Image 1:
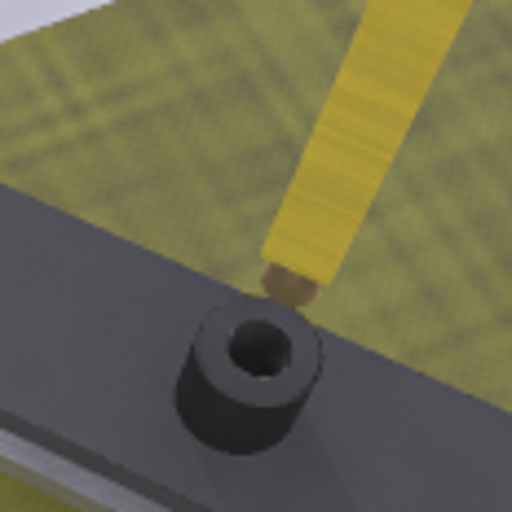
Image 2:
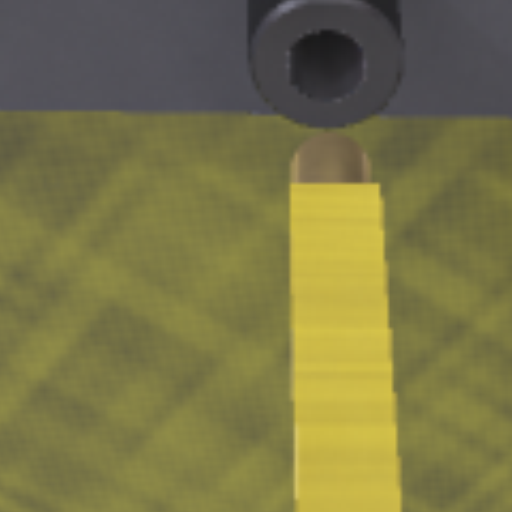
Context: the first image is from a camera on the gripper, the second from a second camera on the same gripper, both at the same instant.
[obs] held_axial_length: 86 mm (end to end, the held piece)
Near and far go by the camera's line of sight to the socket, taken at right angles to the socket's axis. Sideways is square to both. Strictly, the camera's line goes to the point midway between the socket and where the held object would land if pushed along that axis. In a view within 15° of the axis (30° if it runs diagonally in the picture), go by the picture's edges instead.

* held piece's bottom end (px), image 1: (291, 282)
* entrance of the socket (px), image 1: (260, 348)
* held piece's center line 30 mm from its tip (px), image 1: (399, 51)
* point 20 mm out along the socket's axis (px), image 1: (319, 221)
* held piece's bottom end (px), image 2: (330, 163)
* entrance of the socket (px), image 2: (326, 66)
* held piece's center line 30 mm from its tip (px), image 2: (344, 482)
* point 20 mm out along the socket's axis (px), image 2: (334, 249)
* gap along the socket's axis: 11.0 mm
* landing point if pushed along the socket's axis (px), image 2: (326, 66)
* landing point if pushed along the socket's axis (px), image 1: (260, 348)
